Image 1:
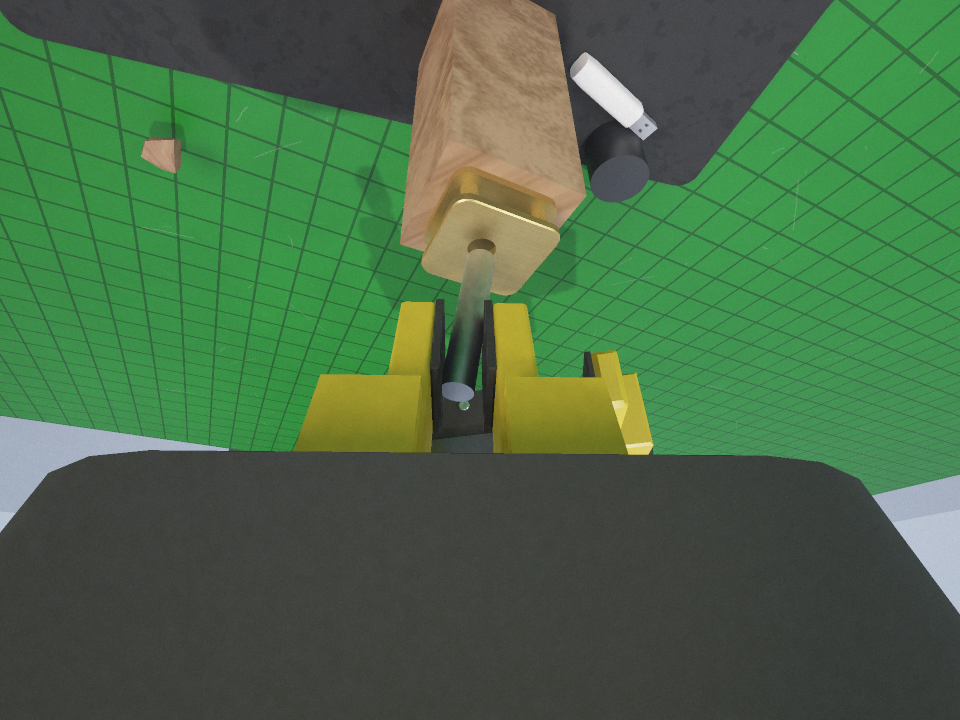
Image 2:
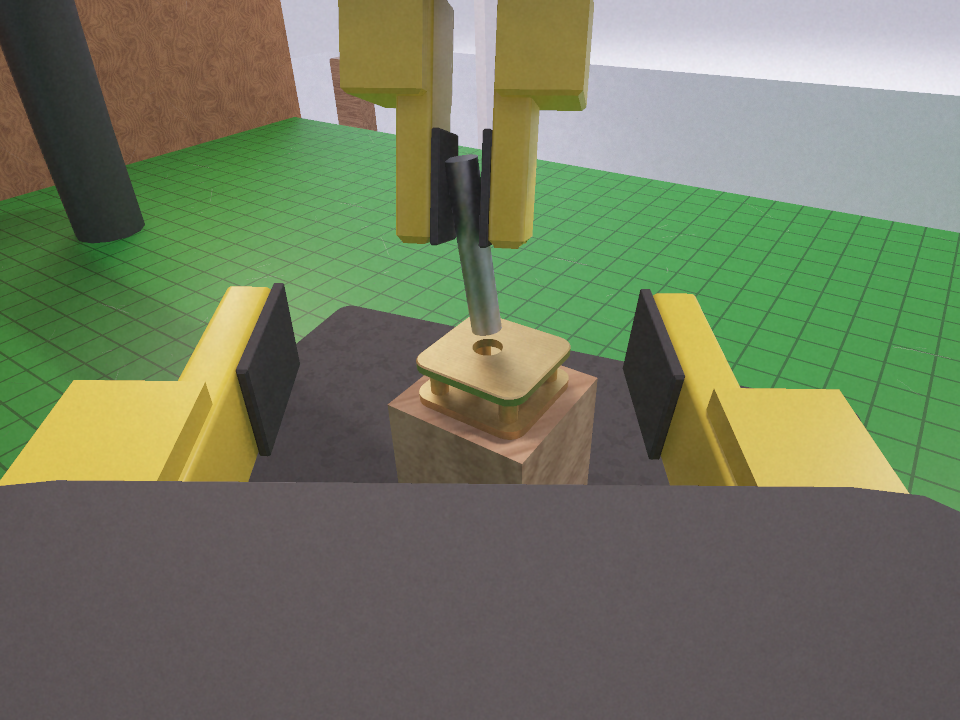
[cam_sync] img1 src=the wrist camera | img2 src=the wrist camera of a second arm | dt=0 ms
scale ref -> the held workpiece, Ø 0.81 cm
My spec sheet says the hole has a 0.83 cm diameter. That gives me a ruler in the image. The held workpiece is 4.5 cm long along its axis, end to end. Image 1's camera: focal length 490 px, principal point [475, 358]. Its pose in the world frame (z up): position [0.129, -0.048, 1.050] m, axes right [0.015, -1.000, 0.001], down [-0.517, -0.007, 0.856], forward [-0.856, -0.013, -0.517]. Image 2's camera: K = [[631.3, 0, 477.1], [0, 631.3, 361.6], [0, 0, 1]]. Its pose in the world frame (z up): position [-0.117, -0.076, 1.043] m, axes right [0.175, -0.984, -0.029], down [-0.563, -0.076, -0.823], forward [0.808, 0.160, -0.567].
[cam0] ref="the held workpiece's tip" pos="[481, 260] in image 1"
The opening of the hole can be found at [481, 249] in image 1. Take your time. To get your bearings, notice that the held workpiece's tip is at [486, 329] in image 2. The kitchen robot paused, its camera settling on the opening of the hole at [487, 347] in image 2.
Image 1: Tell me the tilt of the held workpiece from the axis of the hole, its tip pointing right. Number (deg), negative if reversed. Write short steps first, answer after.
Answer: Tip at [481, 260]
30 mm back along its center line: [465, 342]
If it were straight, that would be at [481, 350]
The difference has a component of 15.8 px left
At about 4.03 px/mm, that's 15.8 / 4.03 = 3.9 mm
Its rear end leans asin(3.9 / 30) = 7° that way, so its tip points right
So: 7

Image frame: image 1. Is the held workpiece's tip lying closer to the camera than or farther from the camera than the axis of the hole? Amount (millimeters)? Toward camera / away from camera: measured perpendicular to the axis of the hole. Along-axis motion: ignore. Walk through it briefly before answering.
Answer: Image 1: tip at [481, 260], hole at [481, 249]
Image 2: tip at [486, 329], hole at [487, 347]
Let g be the gap along the axis, d the offset away from image 1's camera, and s the offset to the right in image 1
s ≈ -0.3 mm
In image 1 it looks 3.0 mm out along the axis: 0.72 g + 0.69 d = 3.0
In image 2 it looks 4.8 mm out along the axis: 0.84 g - 0.54 d - 0.08 s = 4.8
Solving: g = 5.1 mm, d = -0.9 mm
So: 0.9 mm closer

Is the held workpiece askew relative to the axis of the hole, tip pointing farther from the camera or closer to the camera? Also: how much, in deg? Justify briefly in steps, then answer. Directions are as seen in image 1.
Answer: Tip at [481, 260]
30 mm back along its center line: [465, 342]
If it were straight, that would be at [481, 350]
The difference has a component of 6.3 px closer to the camera
At about 2.17 px/mm, that's 6.3 / 2.17 = 2.9 mm
Its rear end leans asin(2.9 / 30) = 6° that way, so its tip points farther from the camera
So: 6 degrees farther
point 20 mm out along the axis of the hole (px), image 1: [482, 304]
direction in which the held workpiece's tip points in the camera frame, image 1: [0.13, -0.80, 0.59]
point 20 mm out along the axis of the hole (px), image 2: [486, 280]
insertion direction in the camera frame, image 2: [0.03, 0.82, 0.57]
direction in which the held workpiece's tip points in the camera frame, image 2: [0.14, 0.87, 0.46]
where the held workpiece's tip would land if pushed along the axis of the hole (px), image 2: [487, 345]
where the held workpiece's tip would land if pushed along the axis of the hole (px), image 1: [480, 246]
